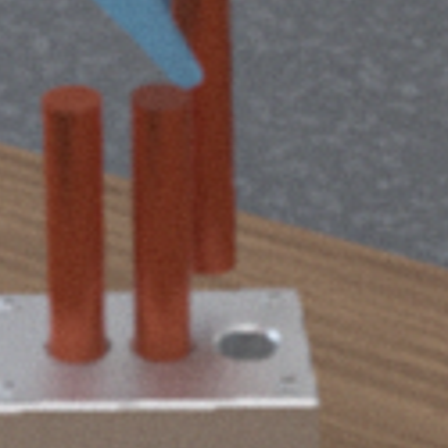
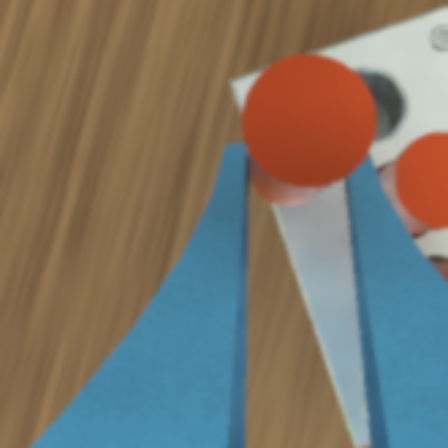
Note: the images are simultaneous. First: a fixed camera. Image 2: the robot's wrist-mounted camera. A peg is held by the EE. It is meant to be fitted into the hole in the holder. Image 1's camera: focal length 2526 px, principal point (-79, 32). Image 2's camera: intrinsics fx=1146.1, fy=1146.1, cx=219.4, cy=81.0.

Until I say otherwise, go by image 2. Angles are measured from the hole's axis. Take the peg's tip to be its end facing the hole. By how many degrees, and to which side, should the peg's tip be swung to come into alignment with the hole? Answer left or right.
2 degrees, right
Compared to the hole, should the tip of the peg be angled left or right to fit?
Right.
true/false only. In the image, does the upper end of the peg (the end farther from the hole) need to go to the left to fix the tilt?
true
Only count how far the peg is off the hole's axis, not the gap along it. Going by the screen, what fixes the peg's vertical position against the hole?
Bring it higher
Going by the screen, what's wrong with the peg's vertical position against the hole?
It's low
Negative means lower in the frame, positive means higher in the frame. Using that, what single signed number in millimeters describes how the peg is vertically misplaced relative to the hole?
-11.8 mm
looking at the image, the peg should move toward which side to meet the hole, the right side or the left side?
the right side
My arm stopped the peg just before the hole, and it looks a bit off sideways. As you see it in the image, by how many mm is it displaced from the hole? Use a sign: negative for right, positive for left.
+14.1 mm
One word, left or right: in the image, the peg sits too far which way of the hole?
left
